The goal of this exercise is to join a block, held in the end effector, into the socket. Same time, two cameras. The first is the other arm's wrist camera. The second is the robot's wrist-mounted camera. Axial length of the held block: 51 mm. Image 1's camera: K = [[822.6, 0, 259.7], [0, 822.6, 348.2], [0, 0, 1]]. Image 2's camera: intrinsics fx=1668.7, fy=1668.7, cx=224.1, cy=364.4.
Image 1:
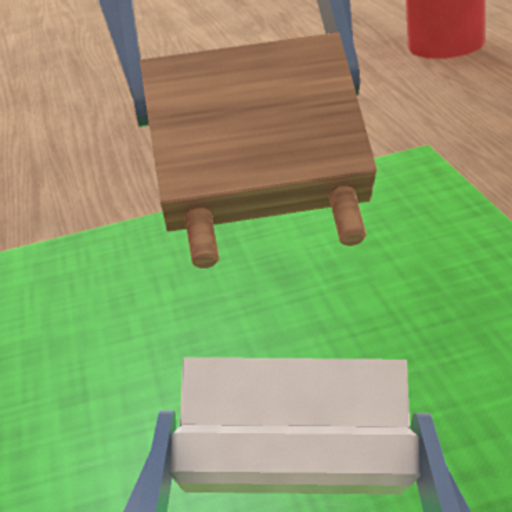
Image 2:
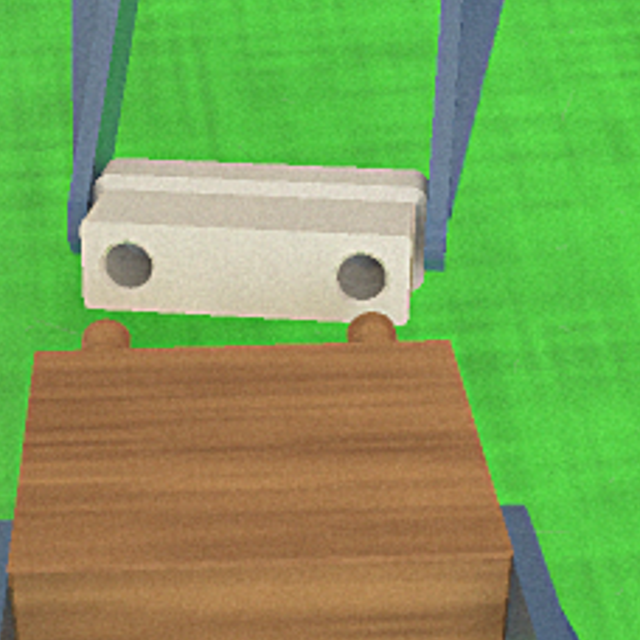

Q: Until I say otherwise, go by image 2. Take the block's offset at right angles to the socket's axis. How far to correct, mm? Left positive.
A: 2.0 mm

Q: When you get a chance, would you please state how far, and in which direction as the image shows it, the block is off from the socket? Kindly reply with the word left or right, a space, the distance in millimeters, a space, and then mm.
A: right 2.0 mm

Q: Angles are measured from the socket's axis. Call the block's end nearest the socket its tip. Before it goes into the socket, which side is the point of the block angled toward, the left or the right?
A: It's angled toward the left.

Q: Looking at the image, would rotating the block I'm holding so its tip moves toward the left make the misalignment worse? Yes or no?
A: Yes

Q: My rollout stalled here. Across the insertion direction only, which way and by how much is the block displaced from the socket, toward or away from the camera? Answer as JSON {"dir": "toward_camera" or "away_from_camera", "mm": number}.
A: {"dir": "toward_camera", "mm": 3.0}

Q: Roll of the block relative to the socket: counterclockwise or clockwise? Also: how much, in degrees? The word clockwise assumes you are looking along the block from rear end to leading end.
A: 0°

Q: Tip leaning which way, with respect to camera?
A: Toward the camera.
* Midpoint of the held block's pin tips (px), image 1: (280, 251)
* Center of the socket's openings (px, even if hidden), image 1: (293, 367)
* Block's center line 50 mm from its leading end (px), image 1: (241, 65)
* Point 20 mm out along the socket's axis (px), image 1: (293, 274)
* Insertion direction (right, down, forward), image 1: [-0.01, 0.95, -0.31]
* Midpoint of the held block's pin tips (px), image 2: (238, 334)
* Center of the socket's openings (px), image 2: (243, 273)
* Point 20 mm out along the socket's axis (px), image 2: (220, 335)
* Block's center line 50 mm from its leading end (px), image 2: (261, 607)
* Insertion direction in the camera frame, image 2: [0.15, -0.42, 0.90]
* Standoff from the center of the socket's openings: 24.2 mm
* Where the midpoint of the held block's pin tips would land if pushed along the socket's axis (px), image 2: (264, 258)
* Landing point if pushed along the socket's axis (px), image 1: (279, 364)

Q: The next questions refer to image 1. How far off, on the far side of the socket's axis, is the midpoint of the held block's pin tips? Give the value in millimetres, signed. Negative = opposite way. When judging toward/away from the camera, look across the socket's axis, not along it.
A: -2.3

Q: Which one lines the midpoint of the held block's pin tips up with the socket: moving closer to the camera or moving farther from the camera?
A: Farther

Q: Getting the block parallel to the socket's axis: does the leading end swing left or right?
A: Left

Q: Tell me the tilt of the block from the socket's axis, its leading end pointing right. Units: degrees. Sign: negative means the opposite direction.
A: 11

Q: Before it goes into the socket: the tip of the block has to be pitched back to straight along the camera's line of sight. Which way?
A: Away from the lens
